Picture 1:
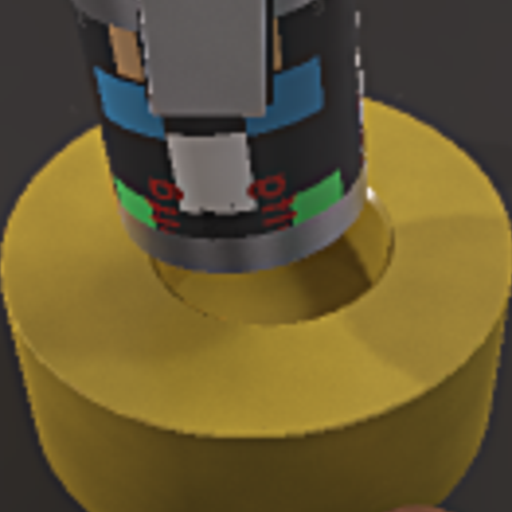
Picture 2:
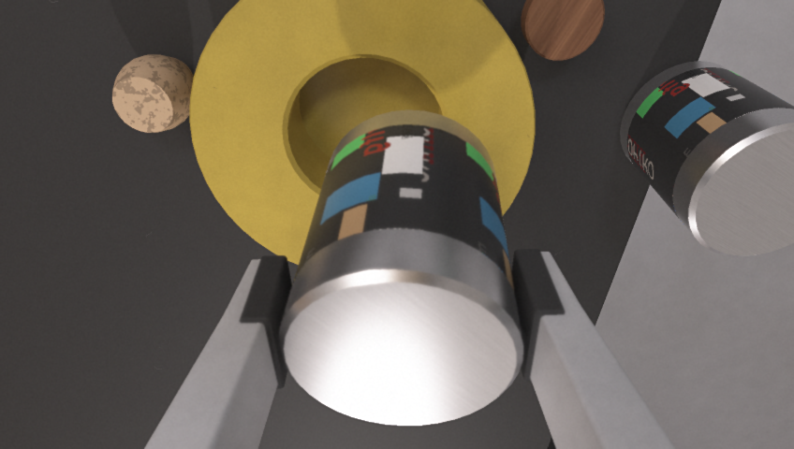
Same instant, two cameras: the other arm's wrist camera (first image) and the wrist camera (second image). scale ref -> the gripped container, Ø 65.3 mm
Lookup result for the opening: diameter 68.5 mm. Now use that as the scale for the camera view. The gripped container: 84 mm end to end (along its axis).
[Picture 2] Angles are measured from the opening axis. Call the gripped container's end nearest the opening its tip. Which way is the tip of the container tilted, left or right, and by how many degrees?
Right, 4 degrees
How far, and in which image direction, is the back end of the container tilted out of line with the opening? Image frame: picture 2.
4° to the left
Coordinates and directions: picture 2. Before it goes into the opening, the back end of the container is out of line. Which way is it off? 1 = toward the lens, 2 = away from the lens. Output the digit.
2
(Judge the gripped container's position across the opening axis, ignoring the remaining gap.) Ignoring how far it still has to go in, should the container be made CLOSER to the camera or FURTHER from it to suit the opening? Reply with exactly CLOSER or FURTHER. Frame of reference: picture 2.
CLOSER
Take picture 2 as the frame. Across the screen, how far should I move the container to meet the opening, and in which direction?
18.4 mm to the left
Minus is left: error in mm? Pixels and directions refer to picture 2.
18.4 mm
